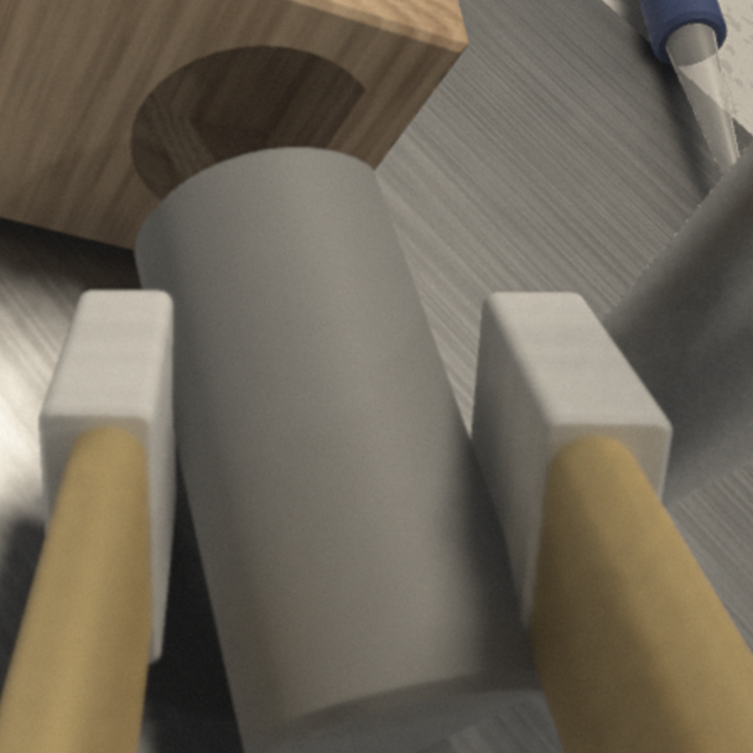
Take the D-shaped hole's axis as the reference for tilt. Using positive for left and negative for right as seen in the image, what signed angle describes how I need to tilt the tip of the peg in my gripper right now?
-10°
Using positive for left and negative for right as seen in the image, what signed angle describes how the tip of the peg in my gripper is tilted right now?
10°
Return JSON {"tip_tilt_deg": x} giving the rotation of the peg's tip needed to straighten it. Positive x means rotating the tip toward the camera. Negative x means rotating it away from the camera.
{"tip_tilt_deg": -9}
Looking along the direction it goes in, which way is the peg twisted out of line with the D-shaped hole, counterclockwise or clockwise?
It's twisted 2° counterclockwise out of line.
